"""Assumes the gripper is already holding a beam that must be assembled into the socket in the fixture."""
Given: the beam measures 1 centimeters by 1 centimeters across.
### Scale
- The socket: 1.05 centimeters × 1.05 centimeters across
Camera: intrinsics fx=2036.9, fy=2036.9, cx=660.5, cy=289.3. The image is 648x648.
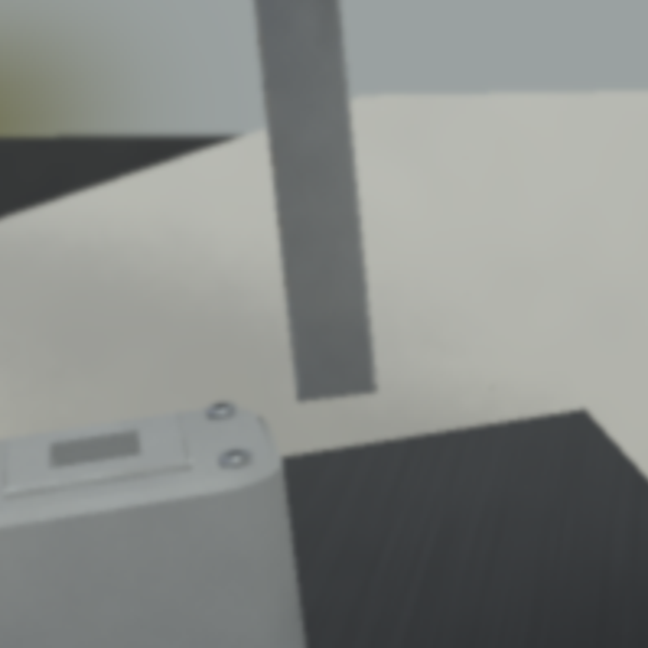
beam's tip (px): (335, 385)
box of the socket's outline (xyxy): [50, 429, 141, 468]
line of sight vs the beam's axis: 72°
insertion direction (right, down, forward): [0.07, 0.97, 0.25]
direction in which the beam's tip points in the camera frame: [0.05, 0.96, 0.28]
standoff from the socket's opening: 1.6 mm
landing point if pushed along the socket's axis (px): (336, 396)
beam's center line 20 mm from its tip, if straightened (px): (317, 231)
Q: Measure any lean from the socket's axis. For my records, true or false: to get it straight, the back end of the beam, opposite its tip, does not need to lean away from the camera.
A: False
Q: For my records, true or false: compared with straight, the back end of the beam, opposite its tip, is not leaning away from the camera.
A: True
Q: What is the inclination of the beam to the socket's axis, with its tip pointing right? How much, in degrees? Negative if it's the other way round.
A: -1
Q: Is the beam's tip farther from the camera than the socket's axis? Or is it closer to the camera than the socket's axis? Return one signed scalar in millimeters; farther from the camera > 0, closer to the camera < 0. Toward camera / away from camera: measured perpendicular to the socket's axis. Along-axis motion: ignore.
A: +7.5
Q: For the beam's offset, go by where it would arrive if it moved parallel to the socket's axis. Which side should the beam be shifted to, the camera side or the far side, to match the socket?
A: The camera side, 7.5 mm.
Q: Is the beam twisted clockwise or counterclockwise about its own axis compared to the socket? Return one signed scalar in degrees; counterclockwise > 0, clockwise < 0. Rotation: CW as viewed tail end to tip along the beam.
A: -4
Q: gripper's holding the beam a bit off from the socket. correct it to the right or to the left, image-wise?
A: to the left
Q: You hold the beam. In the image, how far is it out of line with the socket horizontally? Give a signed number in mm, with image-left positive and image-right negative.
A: -29.8 mm
